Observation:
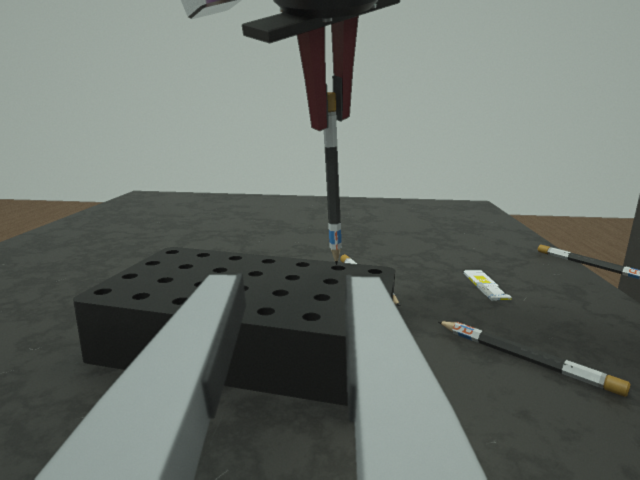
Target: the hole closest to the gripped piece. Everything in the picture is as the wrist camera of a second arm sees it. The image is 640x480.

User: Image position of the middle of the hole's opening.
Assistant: (338, 267)
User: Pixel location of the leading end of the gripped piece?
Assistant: (336, 264)
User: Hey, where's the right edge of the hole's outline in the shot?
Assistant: (345, 268)
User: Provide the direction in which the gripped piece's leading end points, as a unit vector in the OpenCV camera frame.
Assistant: [0.06, 0.93, 0.36]
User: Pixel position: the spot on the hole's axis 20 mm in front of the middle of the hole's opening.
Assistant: (339, 241)
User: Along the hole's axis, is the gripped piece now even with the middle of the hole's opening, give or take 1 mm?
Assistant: No
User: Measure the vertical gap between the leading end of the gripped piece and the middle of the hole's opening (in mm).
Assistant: 3.8 mm
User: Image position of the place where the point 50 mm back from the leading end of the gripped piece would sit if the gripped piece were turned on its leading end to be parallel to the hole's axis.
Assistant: (338, 195)
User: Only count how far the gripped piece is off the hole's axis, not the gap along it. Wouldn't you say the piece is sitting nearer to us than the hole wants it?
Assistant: Yes
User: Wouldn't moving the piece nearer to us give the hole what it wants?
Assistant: No
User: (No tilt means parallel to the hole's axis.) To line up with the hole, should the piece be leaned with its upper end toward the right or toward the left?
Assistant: Its upper end should be leaned toward the right.
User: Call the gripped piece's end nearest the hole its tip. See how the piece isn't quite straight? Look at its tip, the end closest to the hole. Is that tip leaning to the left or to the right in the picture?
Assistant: Right
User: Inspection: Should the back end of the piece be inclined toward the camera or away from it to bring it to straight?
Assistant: The back end should be inclined 4° away from the camera.
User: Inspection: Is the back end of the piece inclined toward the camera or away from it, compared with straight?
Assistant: The back end is inclined 4° toward the camera.
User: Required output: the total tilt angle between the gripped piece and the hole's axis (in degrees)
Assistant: 6 degrees
